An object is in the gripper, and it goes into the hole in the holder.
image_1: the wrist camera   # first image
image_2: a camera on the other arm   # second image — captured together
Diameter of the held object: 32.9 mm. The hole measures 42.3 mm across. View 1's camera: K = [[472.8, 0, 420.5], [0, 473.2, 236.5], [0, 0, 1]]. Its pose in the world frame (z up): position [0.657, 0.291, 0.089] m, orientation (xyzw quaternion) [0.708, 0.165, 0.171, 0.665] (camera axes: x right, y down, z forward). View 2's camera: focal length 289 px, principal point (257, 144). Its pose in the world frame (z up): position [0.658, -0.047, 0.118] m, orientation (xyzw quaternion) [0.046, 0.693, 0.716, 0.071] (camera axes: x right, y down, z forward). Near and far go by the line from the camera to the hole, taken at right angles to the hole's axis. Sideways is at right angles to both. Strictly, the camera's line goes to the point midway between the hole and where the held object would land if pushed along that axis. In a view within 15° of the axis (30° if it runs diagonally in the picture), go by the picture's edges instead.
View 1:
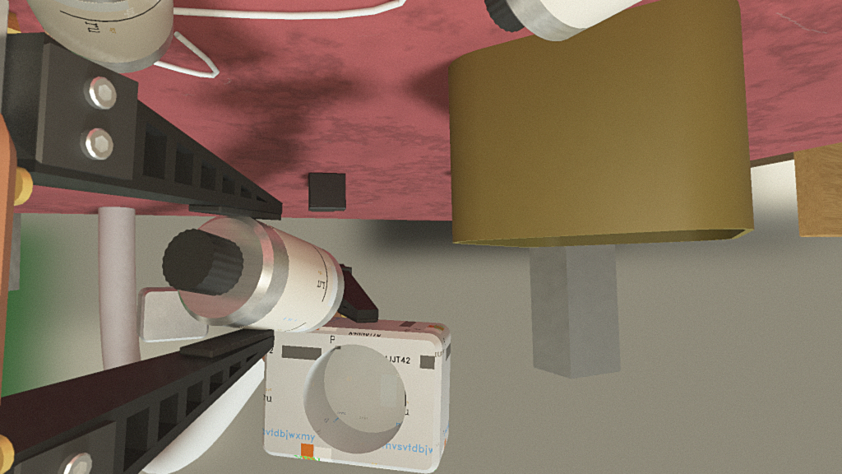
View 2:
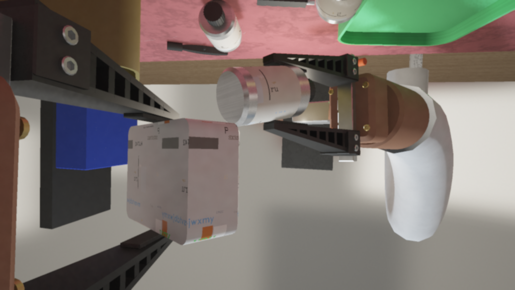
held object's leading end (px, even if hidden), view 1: (307, 289)
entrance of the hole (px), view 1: (353, 398)
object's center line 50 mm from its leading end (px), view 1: (218, 266)
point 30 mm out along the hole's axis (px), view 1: (323, 427)
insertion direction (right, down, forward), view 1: [0.19, 0.03, 0.98]
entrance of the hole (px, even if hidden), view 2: (198, 173)
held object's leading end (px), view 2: (229, 97)
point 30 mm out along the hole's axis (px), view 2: (239, 171)
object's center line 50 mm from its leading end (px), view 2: (294, 91)
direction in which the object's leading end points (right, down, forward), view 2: [-0.79, 0.18, -0.58]
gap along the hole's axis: 8.2 mm
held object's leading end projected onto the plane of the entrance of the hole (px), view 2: (216, 95)
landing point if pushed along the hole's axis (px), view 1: (315, 287)
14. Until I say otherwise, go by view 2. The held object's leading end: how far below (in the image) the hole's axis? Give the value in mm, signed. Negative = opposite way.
-43.6
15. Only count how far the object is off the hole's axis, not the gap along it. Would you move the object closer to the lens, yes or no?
No
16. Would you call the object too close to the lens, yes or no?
Yes
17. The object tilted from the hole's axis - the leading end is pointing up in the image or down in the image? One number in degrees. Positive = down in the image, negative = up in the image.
12
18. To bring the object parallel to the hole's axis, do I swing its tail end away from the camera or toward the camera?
away
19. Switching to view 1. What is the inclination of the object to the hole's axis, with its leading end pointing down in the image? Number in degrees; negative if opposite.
13
